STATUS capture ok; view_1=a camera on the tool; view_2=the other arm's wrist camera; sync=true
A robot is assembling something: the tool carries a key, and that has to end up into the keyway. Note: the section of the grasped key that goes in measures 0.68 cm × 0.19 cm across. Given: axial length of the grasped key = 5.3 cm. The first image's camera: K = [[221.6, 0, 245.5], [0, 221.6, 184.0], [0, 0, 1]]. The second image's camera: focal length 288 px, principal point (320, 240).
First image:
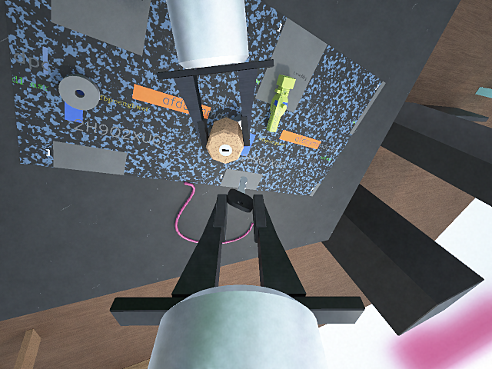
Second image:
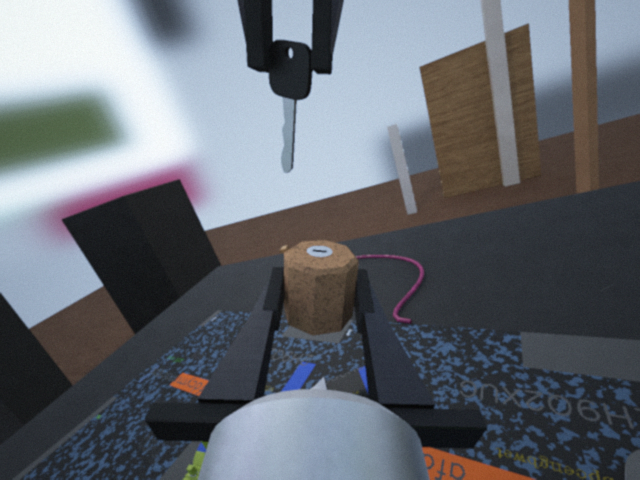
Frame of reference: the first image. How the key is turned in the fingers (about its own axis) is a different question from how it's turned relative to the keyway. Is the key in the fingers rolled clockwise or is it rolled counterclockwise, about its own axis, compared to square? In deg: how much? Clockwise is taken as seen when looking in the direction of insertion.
Unclear from this view: probably between 39° clockwise and 0°. A closer look or another angle would help.
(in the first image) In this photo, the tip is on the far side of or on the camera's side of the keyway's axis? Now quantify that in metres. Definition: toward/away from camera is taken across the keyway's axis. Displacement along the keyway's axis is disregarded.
0.007 m to the far side
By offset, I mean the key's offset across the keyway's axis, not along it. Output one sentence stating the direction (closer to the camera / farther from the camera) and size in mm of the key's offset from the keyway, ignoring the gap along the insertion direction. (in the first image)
The key is 7 mm farther from the camera.
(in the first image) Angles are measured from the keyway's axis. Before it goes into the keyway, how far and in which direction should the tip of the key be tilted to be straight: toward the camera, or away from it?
12° toward the camera
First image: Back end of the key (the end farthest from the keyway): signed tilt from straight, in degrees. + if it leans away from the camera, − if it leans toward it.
-12°
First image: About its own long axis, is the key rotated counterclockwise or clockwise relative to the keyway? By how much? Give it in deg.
Hard to tell from this view: probably between 44° clockwise and 6° clockwise. I'd look again from closer, or from another side.
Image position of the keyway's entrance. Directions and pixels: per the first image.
(225, 150)
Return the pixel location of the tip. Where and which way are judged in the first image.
(244, 177)
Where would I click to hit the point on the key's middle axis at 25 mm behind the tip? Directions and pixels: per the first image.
(242, 189)
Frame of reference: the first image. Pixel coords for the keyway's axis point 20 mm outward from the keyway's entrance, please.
(224, 160)
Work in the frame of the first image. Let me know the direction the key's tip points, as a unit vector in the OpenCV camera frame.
[0.07, -0.40, 0.91]
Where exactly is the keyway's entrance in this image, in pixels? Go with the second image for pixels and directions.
(319, 251)
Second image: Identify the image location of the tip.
(286, 172)
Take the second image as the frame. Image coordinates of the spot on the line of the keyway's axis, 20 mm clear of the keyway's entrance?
(321, 213)
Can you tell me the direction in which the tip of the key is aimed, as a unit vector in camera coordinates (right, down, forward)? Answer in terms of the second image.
[-0.10, 0.80, 0.59]
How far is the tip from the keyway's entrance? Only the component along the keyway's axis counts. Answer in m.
0.037 m
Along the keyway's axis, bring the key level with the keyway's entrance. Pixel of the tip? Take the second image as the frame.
(286, 241)
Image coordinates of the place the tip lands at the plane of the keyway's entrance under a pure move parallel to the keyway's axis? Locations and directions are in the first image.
(244, 157)
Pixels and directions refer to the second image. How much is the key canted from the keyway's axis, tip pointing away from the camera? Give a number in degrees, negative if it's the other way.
13
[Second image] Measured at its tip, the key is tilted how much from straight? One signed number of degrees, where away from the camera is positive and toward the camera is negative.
+13°
